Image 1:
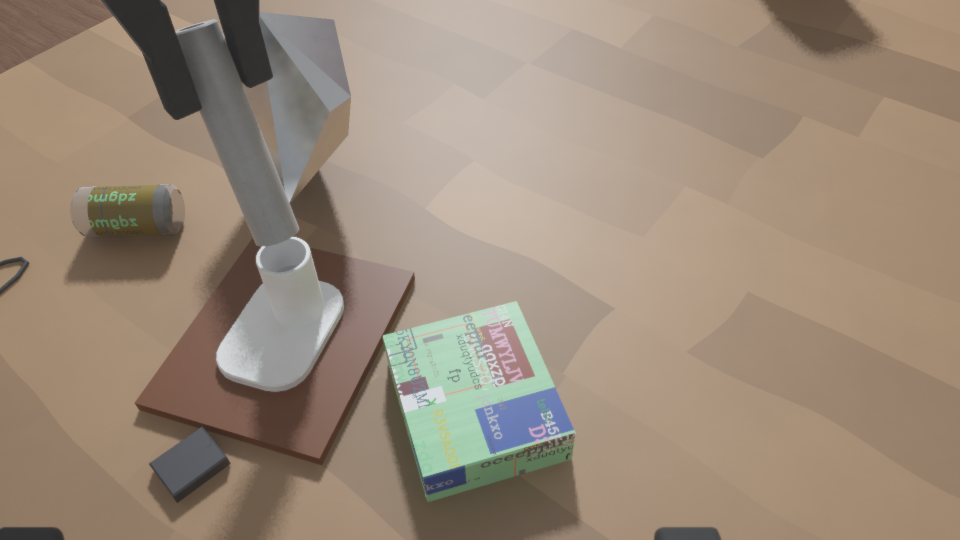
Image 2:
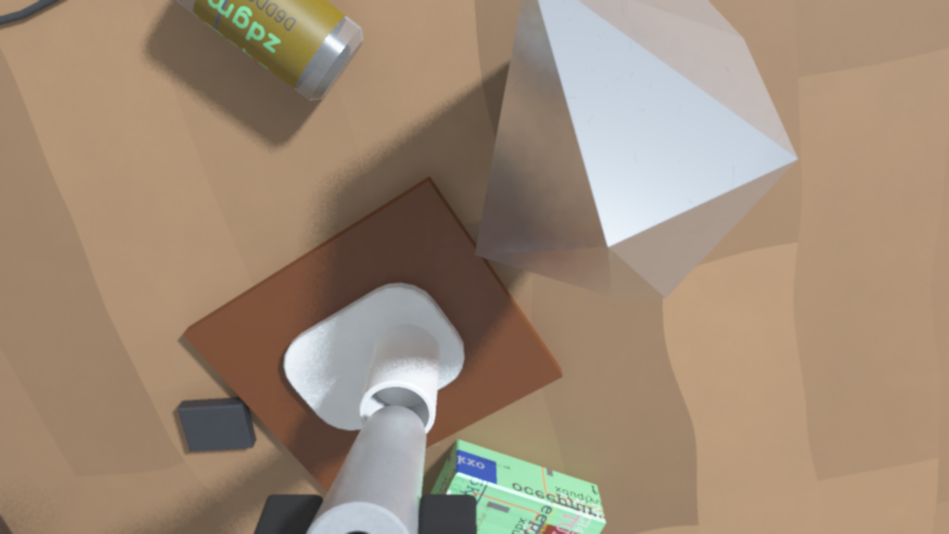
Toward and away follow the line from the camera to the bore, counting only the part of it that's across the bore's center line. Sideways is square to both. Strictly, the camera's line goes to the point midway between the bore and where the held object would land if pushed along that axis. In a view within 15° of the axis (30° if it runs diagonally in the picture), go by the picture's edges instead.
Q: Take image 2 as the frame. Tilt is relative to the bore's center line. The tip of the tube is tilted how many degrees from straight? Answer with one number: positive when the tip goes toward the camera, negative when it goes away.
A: -25°
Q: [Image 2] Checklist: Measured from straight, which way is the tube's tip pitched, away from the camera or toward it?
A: The tip is pitched 25° away from the camera.
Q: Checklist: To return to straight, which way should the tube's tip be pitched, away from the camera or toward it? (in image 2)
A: The tip should be pitched 25° toward the camera.
